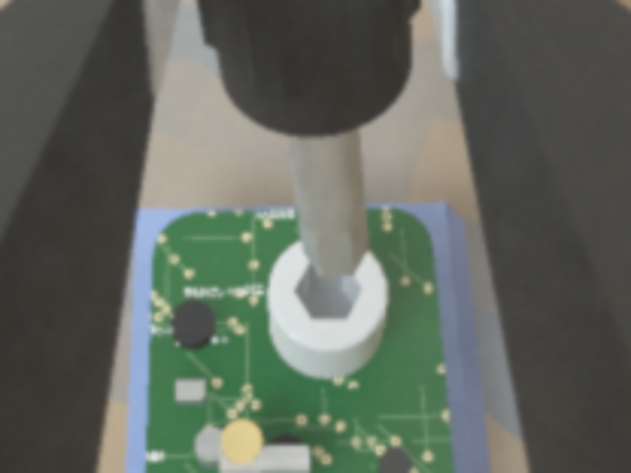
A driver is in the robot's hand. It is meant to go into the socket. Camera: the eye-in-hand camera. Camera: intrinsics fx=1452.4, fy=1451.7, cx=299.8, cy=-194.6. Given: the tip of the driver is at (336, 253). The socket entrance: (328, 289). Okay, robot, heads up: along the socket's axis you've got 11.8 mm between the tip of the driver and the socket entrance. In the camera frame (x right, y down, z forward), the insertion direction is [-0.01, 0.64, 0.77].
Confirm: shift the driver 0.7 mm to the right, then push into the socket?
Not yet. That move goes the wrong way. Swing the driver's rear end 6° to the right and 10° nearer to the camera, pivoting on its leading end. Shift the driver 0.7 mm to the left. Then guide it straight in.

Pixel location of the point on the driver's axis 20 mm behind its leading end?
(326, 155)

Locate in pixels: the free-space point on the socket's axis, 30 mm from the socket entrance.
(334, 189)

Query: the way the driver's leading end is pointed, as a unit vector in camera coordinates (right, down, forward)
[0.07, 0.76, 0.65]

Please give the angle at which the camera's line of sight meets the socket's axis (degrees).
21

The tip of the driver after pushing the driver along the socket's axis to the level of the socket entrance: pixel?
(333, 289)

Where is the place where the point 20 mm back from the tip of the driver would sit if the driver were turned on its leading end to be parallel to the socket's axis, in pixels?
(341, 182)

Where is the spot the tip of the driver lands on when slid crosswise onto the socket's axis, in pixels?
(330, 253)
